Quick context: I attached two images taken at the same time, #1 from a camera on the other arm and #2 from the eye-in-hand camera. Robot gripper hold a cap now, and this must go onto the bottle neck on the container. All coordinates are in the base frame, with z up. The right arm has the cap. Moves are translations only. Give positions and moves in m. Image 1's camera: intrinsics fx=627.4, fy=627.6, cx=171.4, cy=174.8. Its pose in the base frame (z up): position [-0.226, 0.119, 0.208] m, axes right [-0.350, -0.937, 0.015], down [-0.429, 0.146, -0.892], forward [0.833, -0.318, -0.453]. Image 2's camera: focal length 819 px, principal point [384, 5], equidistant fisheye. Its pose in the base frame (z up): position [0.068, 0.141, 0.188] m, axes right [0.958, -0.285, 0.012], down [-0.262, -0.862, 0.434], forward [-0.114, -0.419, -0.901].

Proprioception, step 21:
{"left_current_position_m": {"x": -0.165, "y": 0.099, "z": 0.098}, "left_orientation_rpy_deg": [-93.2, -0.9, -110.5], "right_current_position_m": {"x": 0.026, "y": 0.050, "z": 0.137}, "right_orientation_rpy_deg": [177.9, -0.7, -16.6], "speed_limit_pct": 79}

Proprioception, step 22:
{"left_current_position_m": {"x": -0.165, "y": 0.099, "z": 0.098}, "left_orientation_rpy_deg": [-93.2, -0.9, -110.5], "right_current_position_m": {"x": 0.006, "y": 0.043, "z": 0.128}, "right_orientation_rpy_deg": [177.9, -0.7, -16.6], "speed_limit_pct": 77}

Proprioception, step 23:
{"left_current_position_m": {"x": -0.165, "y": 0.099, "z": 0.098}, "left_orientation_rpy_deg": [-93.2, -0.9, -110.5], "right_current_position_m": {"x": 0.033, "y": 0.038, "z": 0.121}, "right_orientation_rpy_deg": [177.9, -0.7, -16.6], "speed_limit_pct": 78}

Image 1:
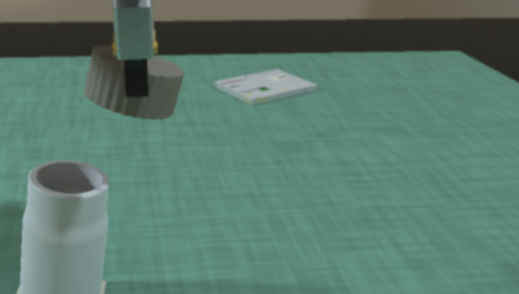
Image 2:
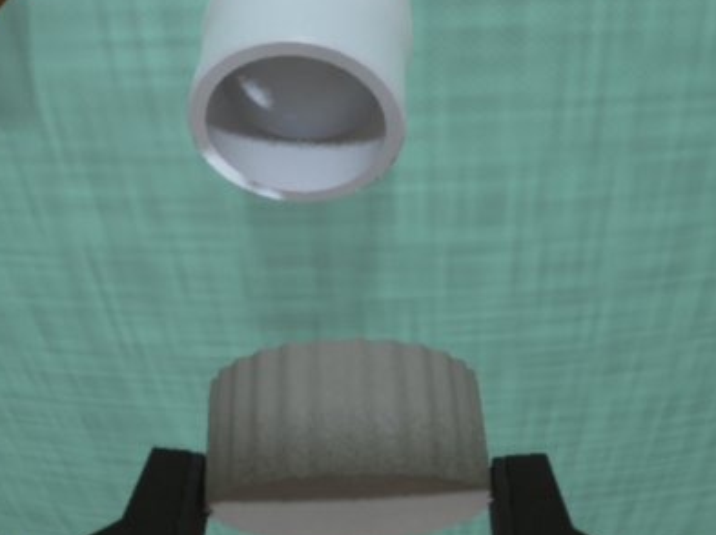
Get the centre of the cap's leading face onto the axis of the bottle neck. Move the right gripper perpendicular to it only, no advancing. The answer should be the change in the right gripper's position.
{"x": -0.002, "y": 0.025, "z": 0.003}

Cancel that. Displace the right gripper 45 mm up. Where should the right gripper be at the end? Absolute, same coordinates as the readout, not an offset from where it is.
{"x": 0.033, "y": 0.038, "z": 0.166}
